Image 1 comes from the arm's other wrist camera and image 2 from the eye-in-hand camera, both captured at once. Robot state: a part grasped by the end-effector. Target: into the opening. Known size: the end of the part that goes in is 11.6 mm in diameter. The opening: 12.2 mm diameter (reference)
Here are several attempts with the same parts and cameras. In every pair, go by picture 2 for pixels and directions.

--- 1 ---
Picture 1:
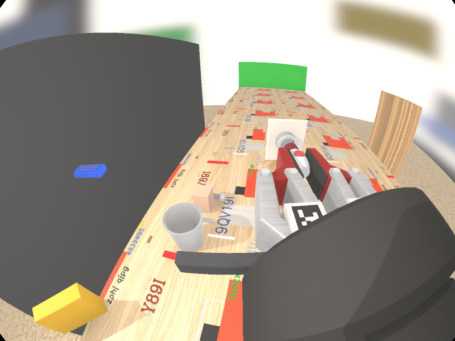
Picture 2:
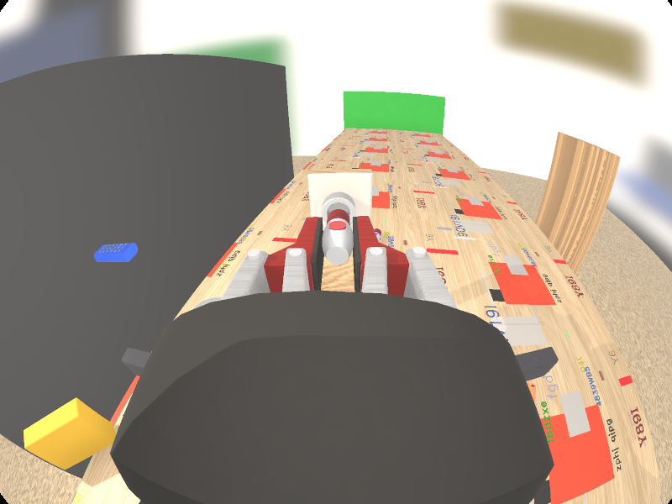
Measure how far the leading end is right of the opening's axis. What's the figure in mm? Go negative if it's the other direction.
0.0
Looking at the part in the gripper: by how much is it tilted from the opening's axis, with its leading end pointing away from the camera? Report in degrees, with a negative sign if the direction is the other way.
0.0
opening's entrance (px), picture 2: (338, 213)

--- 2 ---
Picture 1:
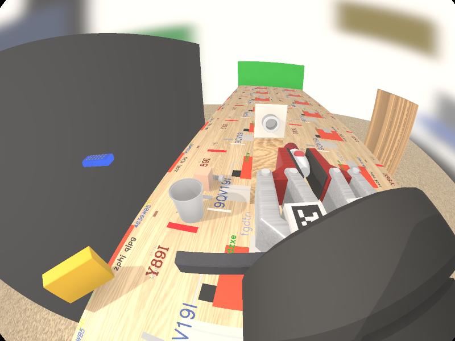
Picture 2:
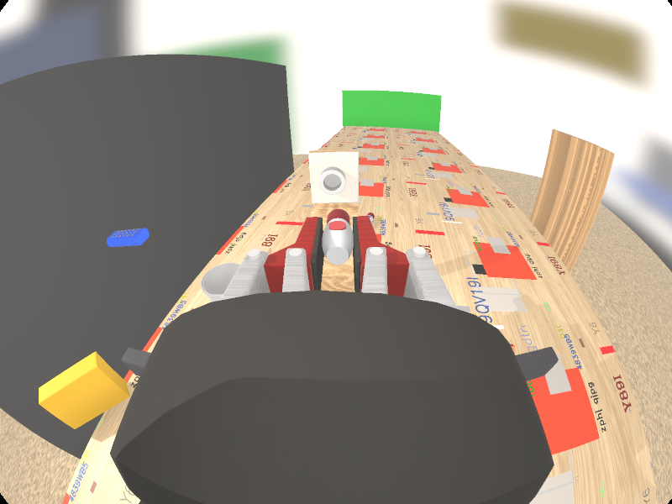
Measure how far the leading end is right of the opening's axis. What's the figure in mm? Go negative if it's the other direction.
+4.9
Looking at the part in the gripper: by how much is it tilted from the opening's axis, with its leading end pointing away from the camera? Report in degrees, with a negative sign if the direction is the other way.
-0.2
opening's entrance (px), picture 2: (332, 182)

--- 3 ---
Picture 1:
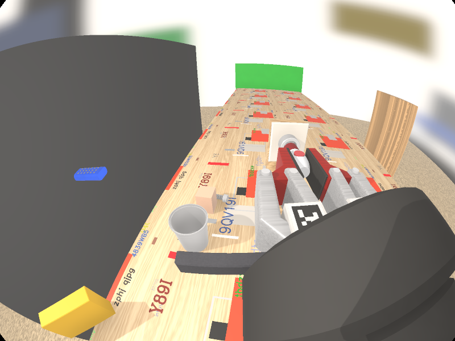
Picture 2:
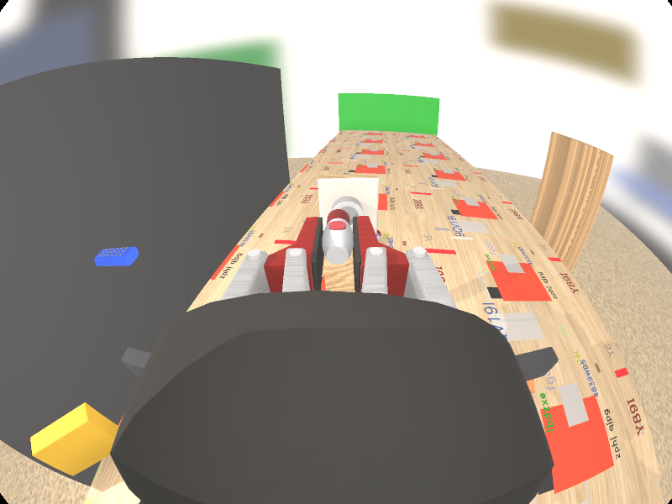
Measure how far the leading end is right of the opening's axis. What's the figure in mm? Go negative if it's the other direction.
-4.9
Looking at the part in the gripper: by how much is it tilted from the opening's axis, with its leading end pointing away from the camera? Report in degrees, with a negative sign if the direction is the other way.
-0.2
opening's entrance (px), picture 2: (347, 216)
